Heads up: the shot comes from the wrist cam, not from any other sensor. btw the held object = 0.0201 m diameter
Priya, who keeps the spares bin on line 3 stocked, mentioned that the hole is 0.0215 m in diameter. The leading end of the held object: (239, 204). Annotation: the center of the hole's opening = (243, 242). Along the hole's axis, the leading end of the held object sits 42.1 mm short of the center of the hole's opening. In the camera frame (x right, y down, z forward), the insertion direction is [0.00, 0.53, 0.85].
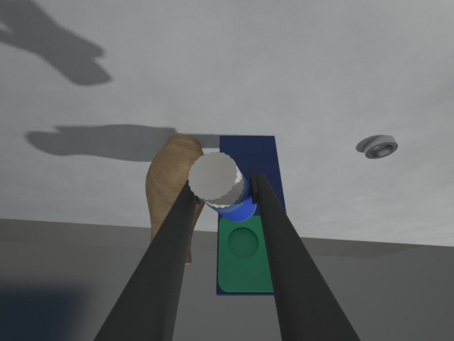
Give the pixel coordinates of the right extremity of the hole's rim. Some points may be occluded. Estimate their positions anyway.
(258, 245)

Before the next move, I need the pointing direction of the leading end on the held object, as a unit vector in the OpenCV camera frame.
[0.26, 0.38, 0.89]

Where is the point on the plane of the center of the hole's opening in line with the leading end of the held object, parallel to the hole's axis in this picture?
(236, 227)

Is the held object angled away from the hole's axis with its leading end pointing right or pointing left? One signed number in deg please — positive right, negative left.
13

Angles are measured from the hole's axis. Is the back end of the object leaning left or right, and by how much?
Left, 13°

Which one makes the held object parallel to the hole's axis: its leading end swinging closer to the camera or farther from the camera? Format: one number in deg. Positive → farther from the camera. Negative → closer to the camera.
-12

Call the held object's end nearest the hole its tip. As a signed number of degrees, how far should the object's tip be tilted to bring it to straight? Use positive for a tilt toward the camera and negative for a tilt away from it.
+12°

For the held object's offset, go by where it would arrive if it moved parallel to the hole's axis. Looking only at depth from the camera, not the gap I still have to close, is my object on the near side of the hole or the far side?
It's on the far side.

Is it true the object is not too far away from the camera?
No

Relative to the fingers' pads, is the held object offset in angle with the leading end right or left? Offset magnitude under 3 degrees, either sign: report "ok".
Right

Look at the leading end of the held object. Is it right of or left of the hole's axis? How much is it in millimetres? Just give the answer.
Left, 6.5 mm

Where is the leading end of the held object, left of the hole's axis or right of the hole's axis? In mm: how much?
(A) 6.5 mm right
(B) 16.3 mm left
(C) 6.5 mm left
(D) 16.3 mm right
C
